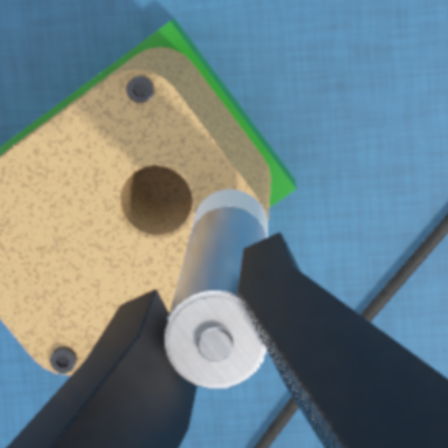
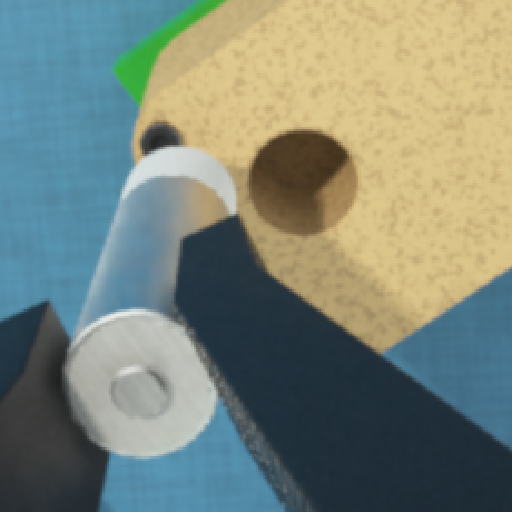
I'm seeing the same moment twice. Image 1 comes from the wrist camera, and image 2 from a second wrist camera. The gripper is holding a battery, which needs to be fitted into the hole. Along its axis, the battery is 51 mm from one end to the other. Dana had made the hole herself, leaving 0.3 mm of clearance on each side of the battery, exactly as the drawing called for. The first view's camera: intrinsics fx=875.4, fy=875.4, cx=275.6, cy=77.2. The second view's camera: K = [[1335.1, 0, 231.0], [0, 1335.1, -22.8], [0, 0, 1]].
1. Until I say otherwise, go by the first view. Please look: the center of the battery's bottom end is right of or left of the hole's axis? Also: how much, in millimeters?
Right, 16 mm
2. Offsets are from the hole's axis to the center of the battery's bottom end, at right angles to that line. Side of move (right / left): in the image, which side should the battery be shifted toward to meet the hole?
Left
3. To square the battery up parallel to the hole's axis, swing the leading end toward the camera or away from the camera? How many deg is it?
Toward, 1°
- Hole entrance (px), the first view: [155, 201]
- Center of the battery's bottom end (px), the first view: [230, 224]
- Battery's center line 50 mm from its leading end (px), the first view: [215, 341]
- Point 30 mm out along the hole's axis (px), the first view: [130, 254]
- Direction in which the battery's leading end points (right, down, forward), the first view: [-0.01, -0.16, 0.99]
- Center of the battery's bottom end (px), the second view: [180, 199]
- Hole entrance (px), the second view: [303, 184]
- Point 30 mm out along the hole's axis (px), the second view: [313, 269]
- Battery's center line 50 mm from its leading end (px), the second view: [139, 387]
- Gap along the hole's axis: 10 mm
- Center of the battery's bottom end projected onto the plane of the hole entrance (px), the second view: [184, 174]
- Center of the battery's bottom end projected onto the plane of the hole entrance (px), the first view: [233, 207]
